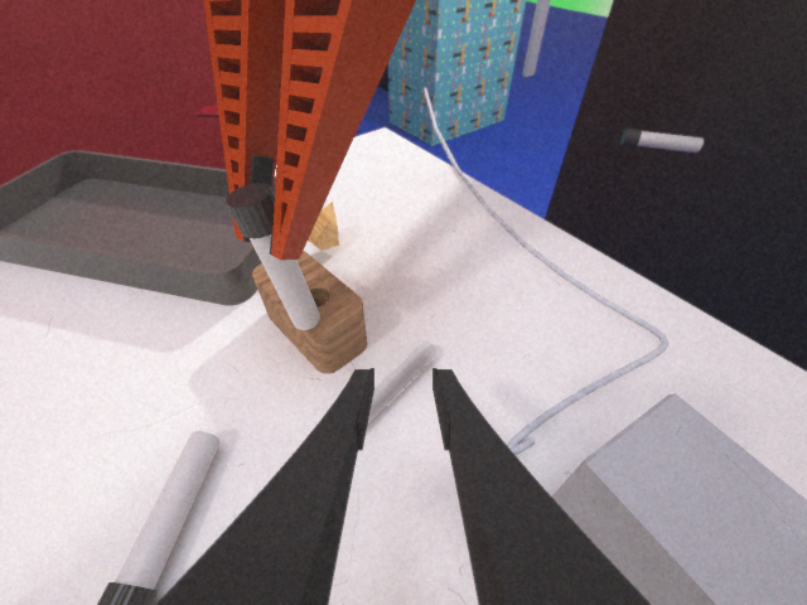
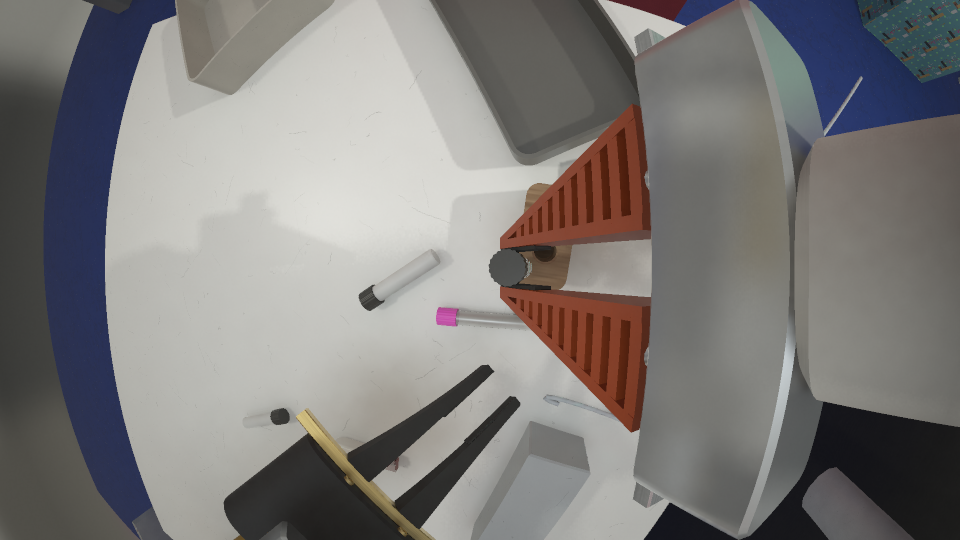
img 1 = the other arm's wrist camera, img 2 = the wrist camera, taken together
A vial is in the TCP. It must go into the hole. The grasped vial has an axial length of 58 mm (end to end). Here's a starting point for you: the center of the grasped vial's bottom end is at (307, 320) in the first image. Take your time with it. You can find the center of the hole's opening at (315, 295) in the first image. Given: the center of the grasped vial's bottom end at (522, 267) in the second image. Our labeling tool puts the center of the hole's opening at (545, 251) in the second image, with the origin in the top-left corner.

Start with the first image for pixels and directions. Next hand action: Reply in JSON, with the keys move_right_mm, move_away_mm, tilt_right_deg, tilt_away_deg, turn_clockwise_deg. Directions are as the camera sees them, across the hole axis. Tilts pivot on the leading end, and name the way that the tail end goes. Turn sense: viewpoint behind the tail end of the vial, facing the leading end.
{"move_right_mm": 5.7, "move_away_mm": 14.1, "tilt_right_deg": 7, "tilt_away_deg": -3, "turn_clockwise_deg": 0}
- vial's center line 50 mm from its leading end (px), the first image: (259, 217)
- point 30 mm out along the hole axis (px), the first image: (301, 240)
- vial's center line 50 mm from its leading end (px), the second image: (509, 267)
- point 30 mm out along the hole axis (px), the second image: (547, 255)
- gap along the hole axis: 0.8 mm
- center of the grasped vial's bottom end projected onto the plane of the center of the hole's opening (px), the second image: (522, 267)
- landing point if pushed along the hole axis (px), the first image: (307, 321)
